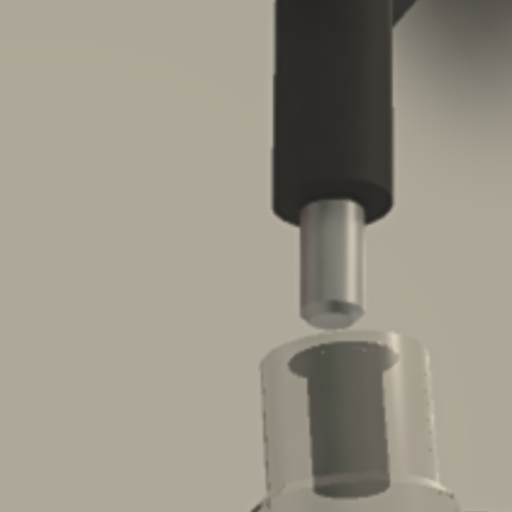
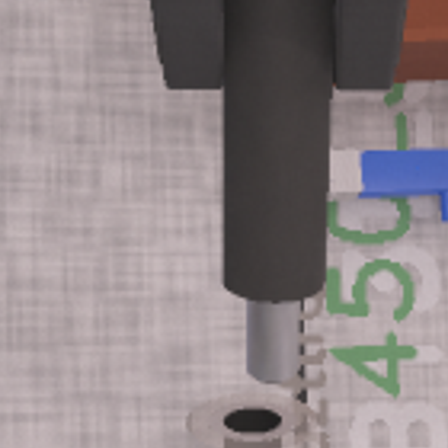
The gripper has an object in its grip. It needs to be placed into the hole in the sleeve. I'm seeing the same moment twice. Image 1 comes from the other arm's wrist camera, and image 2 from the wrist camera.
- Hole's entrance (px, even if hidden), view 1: (343, 361)
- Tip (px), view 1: (331, 321)
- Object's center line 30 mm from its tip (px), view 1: (333, 14)
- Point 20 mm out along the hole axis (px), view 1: (328, 147)
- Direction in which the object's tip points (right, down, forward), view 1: [-0.06, 0.96, -0.28]
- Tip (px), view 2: (272, 375)
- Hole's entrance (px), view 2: (252, 421)
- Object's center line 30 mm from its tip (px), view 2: (277, 102)
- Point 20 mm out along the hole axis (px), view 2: (251, 242)
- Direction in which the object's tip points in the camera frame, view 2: [-0.03, 0.89, 0.45]
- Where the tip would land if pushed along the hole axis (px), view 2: (272, 415)
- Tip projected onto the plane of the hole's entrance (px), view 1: (334, 372)
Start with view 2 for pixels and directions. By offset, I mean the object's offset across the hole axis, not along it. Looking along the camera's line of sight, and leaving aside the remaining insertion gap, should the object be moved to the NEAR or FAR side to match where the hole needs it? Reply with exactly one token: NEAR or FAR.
NEAR
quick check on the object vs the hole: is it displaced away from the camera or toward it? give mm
away from the camera, 1.3 mm
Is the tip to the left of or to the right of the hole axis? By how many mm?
Right, 2.0 mm
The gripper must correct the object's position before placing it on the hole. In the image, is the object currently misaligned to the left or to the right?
To the right
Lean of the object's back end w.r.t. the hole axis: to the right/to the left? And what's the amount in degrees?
Right, 1°
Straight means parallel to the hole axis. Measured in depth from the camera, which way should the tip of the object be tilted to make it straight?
Toward the camera
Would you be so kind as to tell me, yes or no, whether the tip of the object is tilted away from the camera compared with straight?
Yes
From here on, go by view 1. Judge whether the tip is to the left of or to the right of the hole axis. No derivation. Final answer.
Left
